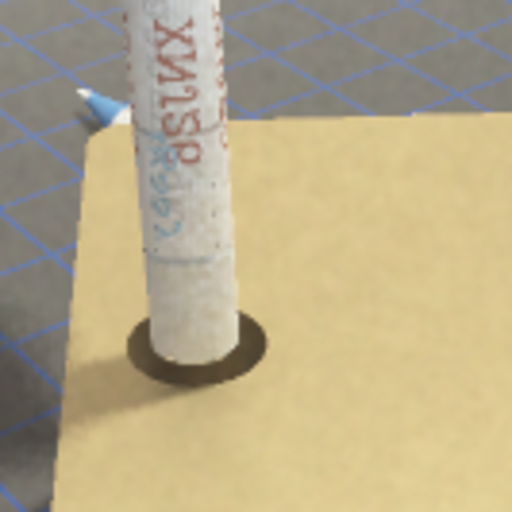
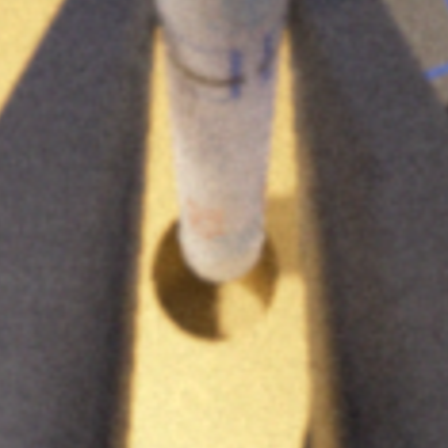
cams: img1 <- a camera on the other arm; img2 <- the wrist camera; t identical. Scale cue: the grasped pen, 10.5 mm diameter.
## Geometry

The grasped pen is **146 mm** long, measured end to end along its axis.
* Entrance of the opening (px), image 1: (196, 344)
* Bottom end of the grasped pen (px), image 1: (195, 346)
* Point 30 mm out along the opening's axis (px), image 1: (186, 124)
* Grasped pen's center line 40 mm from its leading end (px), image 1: (171, 24)
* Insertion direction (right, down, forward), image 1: [0.01, 0.80, 0.60]
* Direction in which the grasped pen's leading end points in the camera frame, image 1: [0.04, 0.85, 0.53]
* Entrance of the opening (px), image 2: (214, 270)
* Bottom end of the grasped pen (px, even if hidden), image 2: (222, 238)
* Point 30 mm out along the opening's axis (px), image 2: (213, 196)
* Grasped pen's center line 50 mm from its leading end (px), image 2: (222, 140)
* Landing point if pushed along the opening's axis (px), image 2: (222, 243)
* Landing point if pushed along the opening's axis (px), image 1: (196, 361)

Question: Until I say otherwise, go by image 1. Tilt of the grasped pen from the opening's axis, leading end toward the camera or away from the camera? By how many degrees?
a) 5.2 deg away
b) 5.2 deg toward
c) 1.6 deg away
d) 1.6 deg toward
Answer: b

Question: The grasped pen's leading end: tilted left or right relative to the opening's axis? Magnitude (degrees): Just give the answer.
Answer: Right, 1.4 deg

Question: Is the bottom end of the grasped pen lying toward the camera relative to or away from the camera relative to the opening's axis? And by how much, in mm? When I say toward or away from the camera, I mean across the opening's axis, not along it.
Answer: Toward, 3.5 mm
